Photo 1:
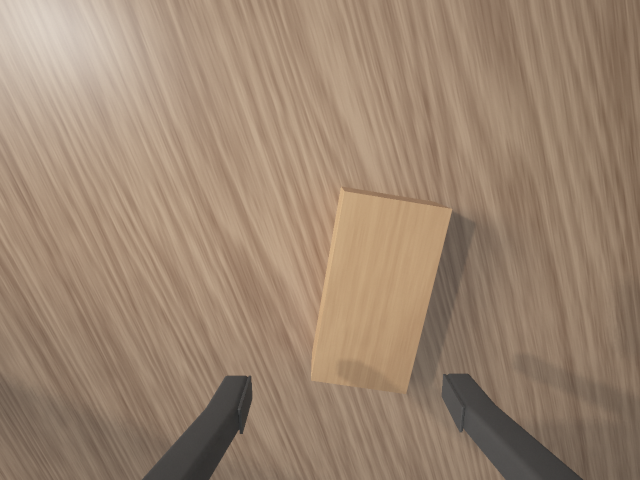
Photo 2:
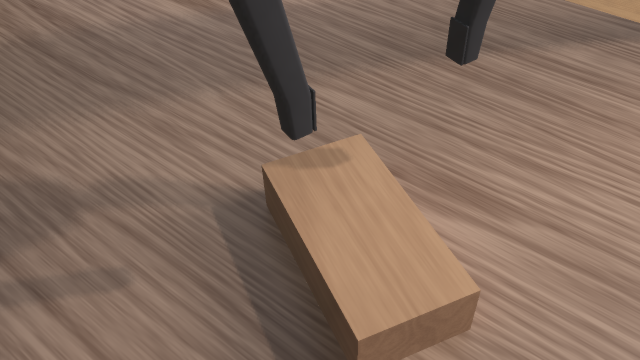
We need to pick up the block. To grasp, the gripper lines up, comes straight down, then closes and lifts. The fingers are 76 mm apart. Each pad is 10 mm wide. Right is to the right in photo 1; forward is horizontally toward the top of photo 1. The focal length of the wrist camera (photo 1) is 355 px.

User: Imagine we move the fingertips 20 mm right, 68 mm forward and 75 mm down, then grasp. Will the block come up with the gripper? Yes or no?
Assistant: No
